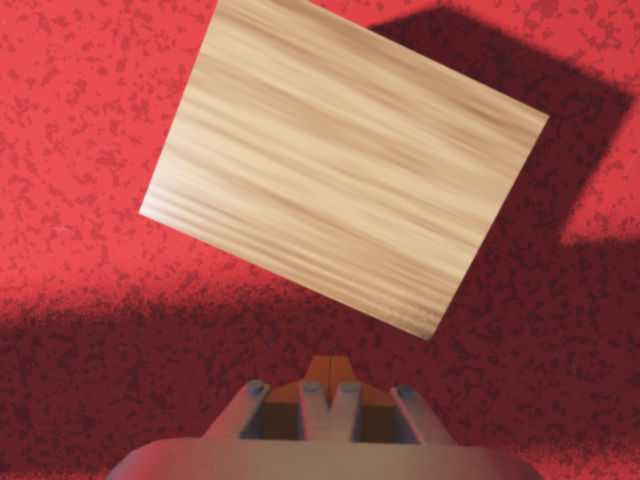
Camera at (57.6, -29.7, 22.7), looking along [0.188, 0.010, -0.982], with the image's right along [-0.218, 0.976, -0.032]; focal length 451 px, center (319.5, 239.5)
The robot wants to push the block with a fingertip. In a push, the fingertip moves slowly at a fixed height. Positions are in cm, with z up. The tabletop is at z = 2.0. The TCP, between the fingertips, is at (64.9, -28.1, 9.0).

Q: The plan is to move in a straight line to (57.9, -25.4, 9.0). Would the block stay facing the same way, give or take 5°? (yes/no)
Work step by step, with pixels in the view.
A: The push goes from (330, 384) to (472, 195).
In the view, it goes mostly up.
The center of mass is at (336, 162).
The push's line passes right of the center of mass.
Pushing up, right of the center of mass, turns it counterclockwise.
Answer: no
